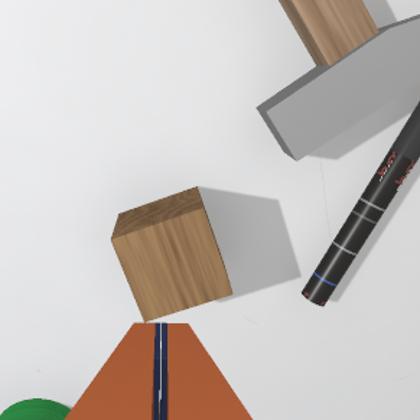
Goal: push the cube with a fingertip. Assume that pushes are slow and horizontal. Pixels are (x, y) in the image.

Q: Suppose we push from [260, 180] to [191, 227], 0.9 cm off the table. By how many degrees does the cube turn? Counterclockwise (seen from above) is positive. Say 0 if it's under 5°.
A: 0
